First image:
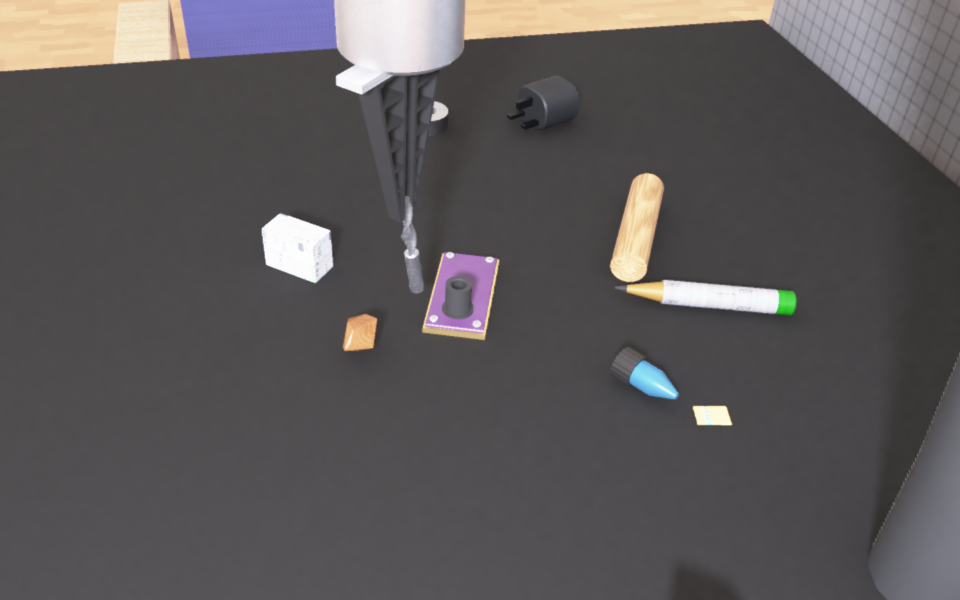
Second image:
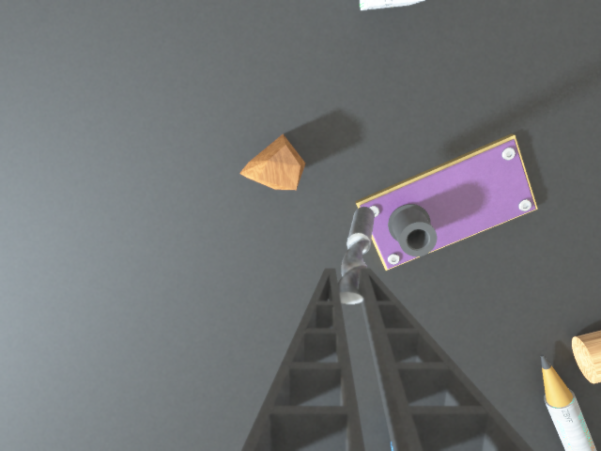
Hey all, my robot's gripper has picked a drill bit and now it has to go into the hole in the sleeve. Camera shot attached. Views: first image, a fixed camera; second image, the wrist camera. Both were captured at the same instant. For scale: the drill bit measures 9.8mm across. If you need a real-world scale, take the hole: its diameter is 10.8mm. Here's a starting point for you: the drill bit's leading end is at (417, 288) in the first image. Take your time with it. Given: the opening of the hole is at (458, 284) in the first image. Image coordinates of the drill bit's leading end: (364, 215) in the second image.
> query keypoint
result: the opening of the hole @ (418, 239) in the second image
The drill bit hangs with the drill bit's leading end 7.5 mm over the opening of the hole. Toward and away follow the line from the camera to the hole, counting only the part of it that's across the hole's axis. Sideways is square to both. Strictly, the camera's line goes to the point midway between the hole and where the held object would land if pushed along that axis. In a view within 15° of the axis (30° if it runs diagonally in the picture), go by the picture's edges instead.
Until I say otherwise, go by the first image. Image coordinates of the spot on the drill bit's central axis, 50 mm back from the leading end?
(409, 237)

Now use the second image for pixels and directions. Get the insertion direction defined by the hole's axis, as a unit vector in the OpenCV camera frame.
[0.00, -0.35, 0.94]

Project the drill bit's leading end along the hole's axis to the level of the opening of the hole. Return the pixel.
(362, 210)

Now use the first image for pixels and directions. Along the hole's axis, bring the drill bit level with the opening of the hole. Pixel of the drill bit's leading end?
(417, 297)

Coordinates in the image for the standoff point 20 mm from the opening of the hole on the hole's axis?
(459, 261)

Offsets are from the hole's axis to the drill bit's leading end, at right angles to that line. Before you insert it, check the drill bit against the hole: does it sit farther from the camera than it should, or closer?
Closer

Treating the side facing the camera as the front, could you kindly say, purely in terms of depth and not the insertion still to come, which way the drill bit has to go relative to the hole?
Toward the back

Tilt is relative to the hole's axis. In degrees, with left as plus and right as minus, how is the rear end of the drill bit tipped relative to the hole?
+6°

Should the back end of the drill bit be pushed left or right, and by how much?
Right, 6°

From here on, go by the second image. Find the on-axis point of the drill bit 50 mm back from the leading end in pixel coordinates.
(356, 257)

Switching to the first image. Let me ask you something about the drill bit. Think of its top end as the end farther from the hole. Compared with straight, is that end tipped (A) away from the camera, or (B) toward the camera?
B

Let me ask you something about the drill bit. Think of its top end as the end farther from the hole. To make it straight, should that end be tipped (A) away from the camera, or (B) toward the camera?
A
